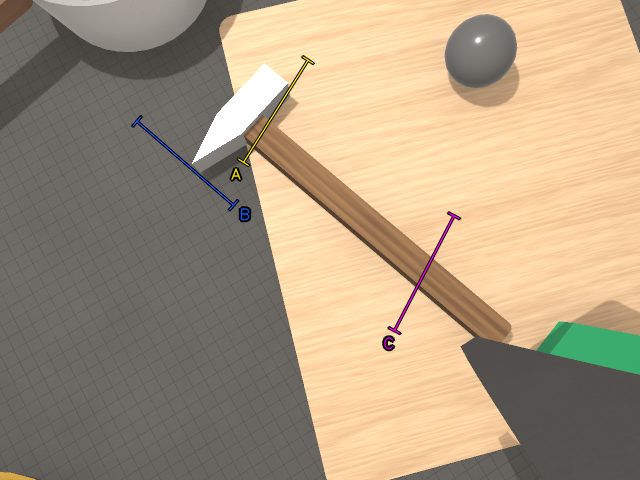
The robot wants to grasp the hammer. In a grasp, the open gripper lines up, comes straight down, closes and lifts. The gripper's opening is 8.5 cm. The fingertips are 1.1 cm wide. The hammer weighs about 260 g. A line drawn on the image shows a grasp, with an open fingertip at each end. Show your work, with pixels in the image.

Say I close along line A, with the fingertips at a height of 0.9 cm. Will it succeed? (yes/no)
Open fingertips: (243, 162) and (308, 60)
Way in: clear.
The fingers overlap it by 1.2 cm from their tips.
Width at the pads: 4.7 cm
Once gripped, the pads press on it about 10° from head-on.
Weight: about 260 g
Center of mass: (263, 131), 1.3 cm horizontally from the middle of where it's gripped
The pads can hold that.
Answer: yes
